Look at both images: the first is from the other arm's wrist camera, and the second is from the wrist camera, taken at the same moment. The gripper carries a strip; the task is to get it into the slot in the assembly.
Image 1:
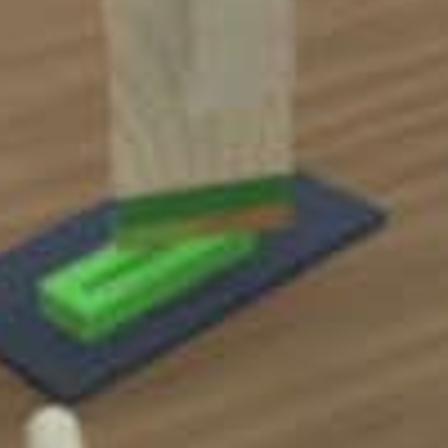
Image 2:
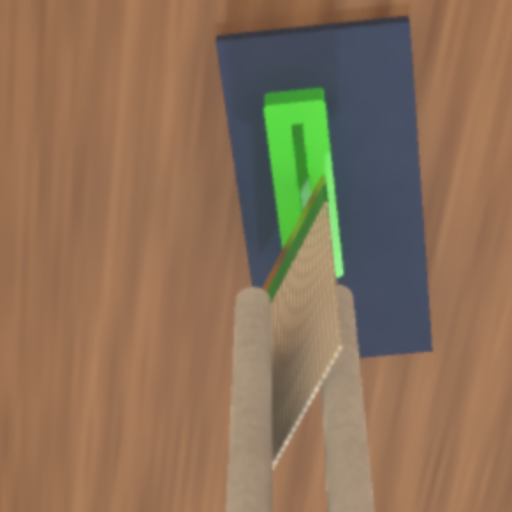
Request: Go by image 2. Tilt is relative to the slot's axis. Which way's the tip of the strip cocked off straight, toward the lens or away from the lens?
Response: Away
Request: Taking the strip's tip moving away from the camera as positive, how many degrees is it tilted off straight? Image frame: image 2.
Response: 3°
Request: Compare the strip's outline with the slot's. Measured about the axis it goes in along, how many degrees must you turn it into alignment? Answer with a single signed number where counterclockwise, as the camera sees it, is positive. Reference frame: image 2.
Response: +31 degrees
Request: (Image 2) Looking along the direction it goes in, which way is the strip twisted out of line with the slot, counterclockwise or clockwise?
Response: It's twisted 31° clockwise out of line.
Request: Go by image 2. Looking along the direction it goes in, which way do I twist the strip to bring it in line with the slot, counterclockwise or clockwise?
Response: Twist it 31° counterclockwise.
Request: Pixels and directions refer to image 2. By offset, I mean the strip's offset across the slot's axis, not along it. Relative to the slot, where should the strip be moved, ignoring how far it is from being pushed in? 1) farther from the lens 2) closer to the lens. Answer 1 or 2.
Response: 2
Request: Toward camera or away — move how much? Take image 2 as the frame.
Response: 8.5 mm toward the camera.
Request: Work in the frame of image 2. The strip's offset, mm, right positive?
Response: -2.7 mm
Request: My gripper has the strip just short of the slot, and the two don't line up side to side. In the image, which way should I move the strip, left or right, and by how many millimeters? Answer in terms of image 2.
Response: Right, 2.7 mm
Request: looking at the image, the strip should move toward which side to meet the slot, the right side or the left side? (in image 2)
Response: the right side
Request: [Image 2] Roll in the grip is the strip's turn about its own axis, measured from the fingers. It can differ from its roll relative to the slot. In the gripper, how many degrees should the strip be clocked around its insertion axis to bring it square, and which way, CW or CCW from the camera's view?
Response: 26° CCW
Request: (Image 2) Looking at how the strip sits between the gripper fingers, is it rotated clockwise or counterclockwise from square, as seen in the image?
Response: Clockwise
